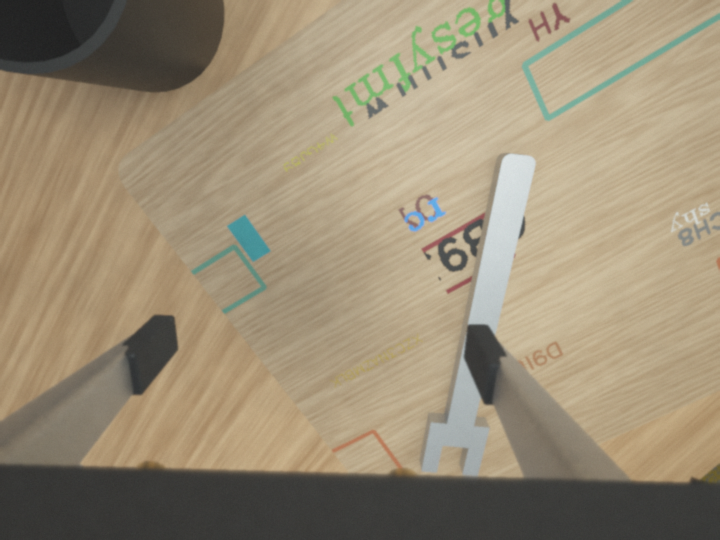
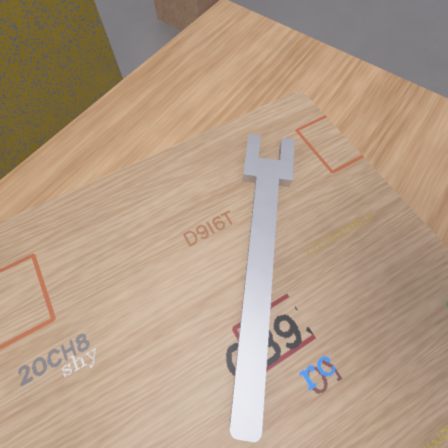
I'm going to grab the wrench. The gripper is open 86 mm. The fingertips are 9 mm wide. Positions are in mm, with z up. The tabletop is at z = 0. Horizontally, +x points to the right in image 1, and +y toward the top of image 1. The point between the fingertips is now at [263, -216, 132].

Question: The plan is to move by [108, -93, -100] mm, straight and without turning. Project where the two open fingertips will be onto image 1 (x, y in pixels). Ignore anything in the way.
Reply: [451, 394] and [595, 398]

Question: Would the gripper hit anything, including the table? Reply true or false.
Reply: false

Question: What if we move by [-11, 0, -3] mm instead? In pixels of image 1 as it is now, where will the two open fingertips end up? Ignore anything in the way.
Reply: [145, 327] and [426, 336]

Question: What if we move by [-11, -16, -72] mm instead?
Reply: [222, 291] and [404, 296]
